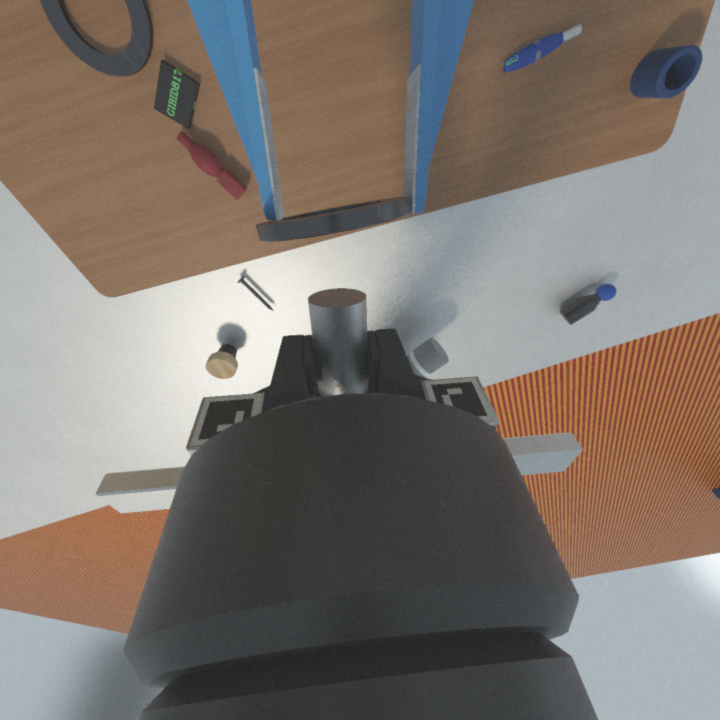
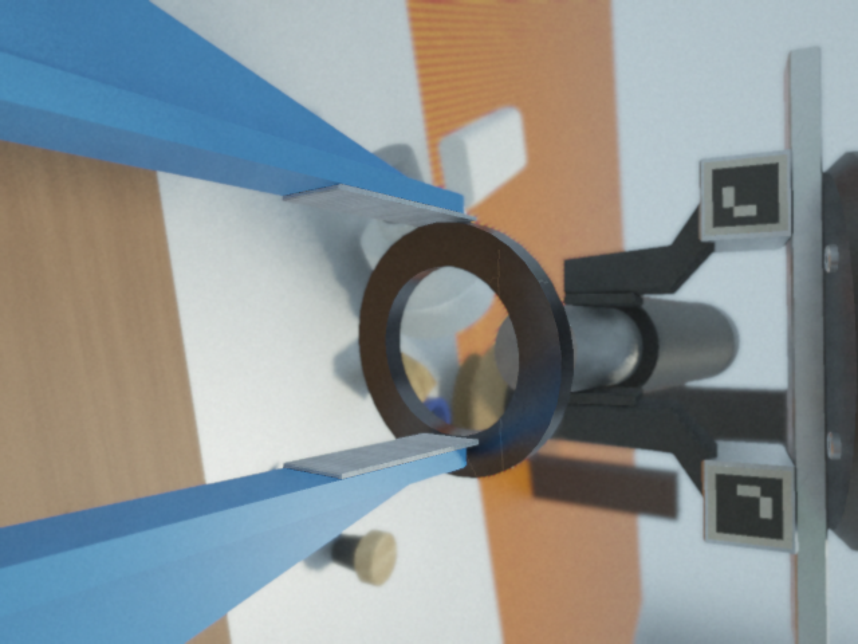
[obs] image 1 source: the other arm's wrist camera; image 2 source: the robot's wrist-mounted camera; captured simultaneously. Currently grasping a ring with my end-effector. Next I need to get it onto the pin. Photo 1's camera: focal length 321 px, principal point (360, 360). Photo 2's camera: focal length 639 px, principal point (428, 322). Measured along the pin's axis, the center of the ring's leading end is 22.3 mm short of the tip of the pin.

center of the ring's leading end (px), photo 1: (334, 225)
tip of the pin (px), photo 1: (337, 297)
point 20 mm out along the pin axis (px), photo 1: (332, 234)
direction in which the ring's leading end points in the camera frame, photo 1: [0.16, 0.87, 0.46]
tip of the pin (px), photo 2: (533, 350)
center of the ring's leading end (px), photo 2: (461, 348)
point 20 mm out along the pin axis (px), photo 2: (481, 353)
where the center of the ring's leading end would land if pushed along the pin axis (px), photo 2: (521, 345)
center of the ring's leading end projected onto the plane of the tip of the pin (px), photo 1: (339, 294)

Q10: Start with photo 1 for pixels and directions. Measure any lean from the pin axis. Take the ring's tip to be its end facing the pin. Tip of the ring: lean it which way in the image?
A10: Left

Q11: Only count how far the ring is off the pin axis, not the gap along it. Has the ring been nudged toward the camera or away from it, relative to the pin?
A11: Away from it

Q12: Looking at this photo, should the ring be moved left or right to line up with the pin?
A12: It should be moved left.

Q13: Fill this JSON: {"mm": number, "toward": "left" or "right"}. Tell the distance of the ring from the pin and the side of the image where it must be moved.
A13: {"mm": 1, "toward": "left"}

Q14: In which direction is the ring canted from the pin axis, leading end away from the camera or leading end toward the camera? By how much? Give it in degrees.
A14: toward, 3 degrees

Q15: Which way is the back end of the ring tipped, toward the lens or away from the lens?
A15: Away from the lens

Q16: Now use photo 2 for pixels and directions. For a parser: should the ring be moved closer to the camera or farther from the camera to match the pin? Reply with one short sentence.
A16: It should be moved closer to the camera.
